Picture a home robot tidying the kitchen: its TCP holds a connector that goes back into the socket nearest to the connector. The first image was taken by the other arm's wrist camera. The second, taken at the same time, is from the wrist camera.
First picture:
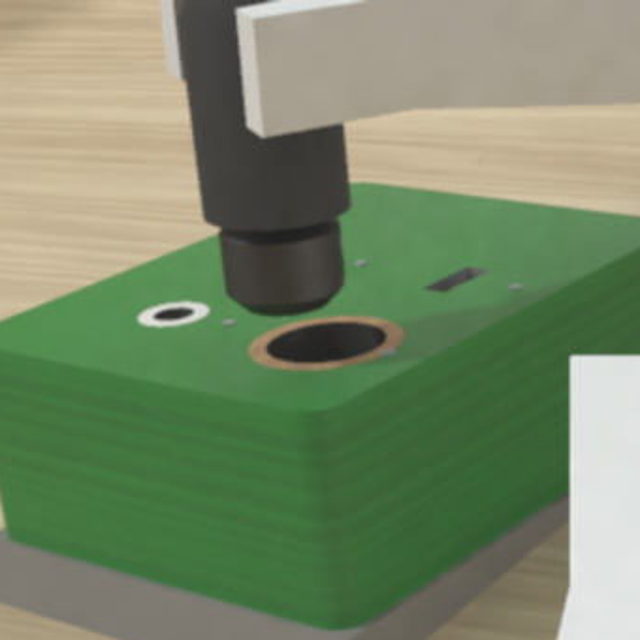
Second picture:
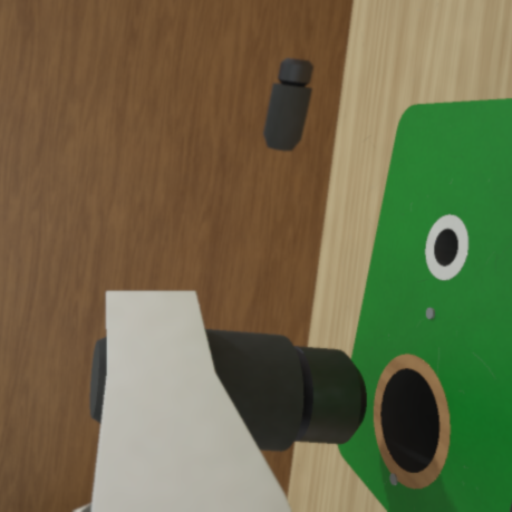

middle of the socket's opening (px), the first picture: x=326, y=342
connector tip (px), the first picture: x=287, y=303
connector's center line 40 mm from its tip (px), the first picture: x=256, y=26
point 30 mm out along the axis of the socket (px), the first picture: x=301, y=145
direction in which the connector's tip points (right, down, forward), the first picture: [0.05, 0.91, 0.42]
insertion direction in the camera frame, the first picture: [0.07, 0.90, 0.43]
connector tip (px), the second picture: x=349, y=396
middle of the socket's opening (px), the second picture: x=408, y=419
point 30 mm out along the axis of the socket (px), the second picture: x=247, y=405
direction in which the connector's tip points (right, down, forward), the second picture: [0.99, 0.09, 0.10]
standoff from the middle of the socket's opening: 8.1 mm
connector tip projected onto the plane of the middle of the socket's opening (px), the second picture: x=390, y=400
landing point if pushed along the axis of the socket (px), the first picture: x=294, y=355
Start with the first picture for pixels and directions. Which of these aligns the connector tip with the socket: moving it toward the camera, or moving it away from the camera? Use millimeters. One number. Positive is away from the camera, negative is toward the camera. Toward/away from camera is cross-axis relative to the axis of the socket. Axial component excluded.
4.2
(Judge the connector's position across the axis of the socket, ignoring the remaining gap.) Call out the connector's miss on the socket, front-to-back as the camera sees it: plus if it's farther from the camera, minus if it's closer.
-4.2 mm
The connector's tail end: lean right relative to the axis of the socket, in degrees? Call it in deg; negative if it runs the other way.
1
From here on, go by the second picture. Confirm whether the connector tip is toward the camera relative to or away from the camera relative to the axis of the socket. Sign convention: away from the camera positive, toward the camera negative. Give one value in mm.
5.6
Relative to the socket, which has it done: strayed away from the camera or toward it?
away
